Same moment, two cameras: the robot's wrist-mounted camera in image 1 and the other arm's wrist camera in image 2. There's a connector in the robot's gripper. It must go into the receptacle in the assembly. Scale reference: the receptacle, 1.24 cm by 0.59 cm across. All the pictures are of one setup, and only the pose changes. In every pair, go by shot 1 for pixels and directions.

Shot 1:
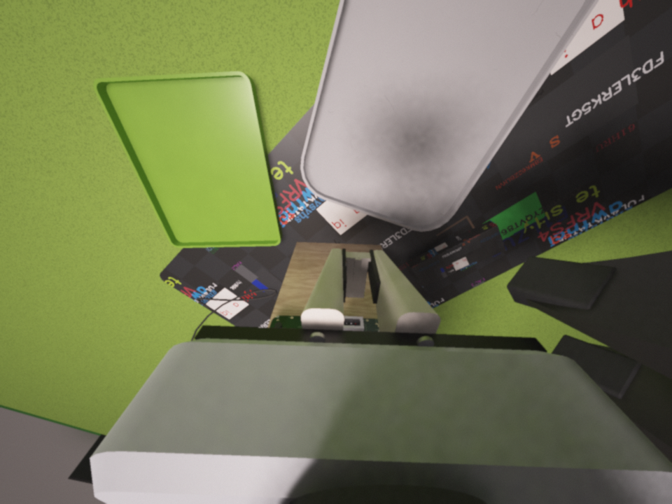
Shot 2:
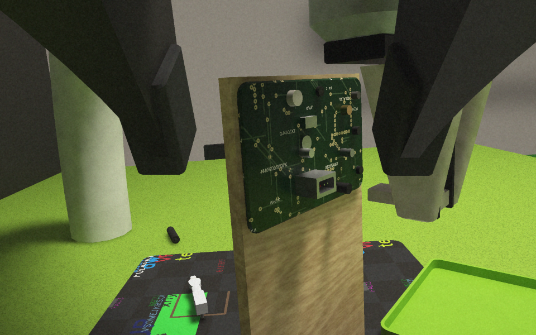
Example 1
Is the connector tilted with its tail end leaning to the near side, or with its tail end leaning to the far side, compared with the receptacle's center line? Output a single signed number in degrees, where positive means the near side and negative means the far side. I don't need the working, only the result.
0

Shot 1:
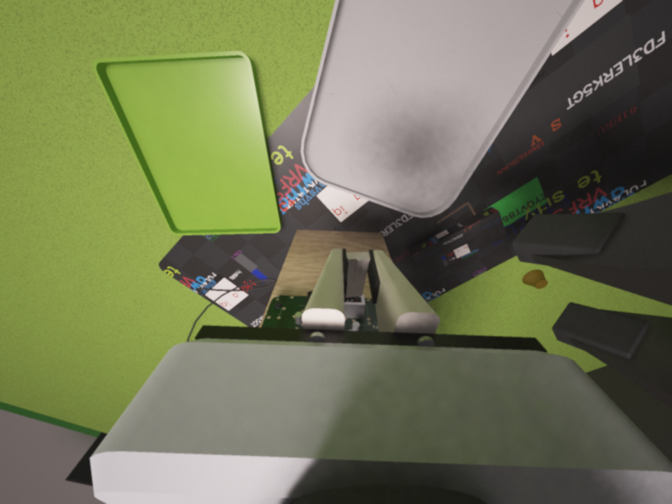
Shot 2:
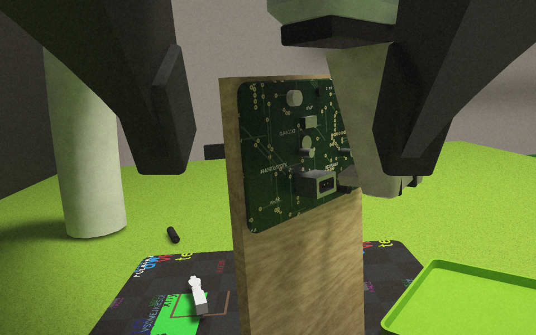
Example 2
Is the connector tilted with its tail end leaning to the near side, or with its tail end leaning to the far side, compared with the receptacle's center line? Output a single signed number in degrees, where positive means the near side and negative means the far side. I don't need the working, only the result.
2

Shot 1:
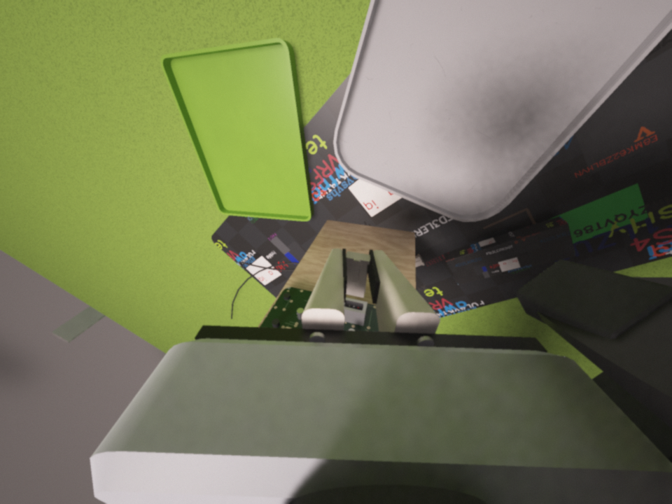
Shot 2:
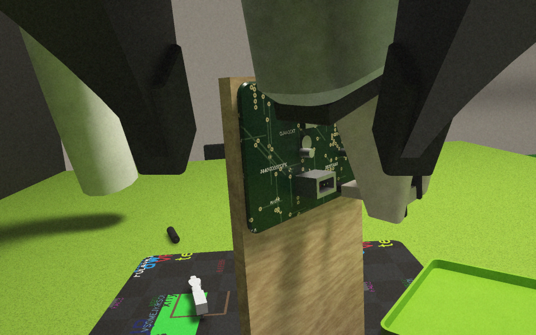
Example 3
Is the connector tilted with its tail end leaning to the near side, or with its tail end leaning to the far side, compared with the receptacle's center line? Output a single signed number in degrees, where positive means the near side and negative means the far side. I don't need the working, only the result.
0

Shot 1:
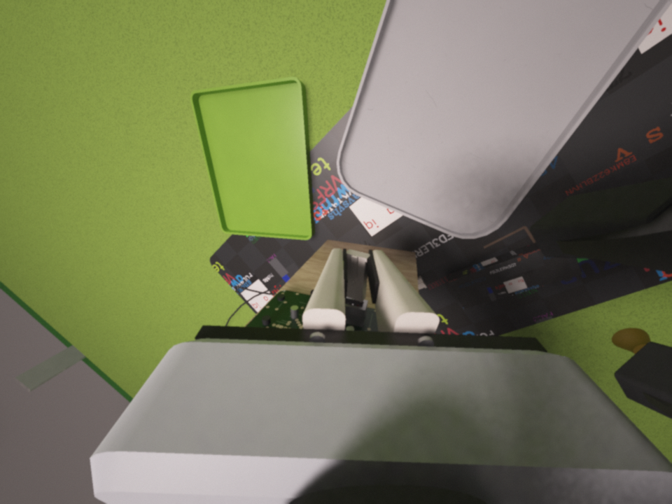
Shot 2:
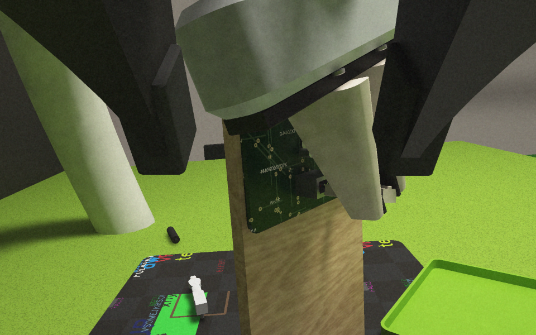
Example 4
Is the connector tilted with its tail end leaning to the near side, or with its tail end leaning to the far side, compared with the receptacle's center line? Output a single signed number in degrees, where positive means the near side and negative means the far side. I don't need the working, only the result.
2
